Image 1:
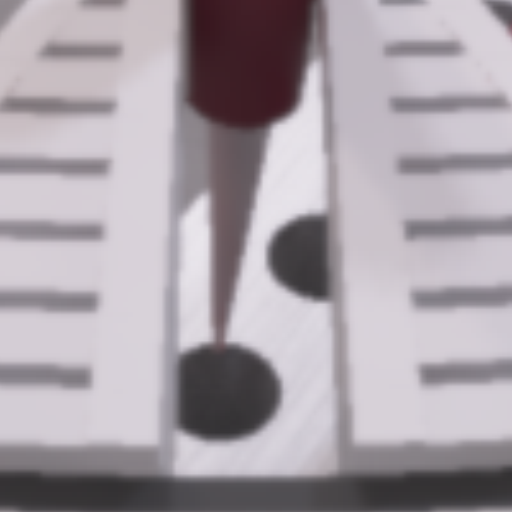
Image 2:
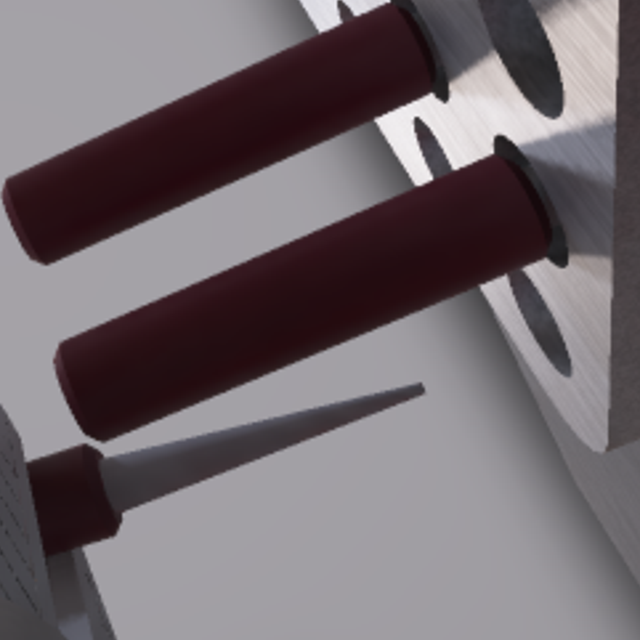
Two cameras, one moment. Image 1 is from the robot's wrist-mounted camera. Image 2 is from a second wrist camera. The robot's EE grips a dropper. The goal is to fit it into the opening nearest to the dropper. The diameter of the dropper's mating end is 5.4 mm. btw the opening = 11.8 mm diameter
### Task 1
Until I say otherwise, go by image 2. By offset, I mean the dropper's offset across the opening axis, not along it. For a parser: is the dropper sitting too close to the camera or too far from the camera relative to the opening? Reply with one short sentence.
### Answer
It is too close to the camera.
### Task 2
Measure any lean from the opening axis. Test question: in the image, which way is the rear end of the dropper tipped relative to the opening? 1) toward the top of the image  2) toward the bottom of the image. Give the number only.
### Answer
1
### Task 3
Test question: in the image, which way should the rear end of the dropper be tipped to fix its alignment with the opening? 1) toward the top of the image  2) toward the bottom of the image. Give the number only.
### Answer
2
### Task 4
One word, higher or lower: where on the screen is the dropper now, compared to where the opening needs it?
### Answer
lower
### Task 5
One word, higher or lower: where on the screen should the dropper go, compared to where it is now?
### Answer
higher
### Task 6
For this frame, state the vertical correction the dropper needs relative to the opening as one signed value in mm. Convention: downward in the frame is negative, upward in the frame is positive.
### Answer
+2 mm
